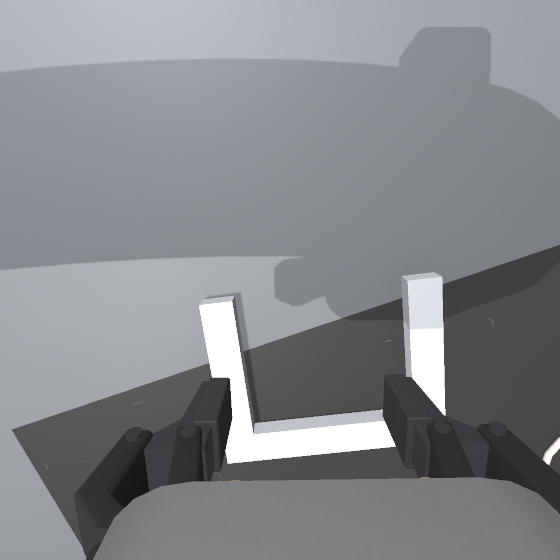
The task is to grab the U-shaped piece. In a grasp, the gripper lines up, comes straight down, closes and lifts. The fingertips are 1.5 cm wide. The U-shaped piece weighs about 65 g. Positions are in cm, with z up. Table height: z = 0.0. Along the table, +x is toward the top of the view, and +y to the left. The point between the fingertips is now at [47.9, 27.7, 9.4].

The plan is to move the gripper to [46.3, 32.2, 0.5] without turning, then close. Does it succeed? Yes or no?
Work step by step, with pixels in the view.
Open fingertips: [178, 343] and [269, 341]
Their height above the table: 0.5 cm
Way in: clear.
The fingers overlap it by 0.7 cm from their tips.
Width at the pads: 2.0 cm
Once gripped, the pads press on it head-on.
Weight: about 65 g
Center of mass: [328, 392], 7.2 cm horizontally from the middle of where it's gripped
The pads can hold that.
Answer: Yes
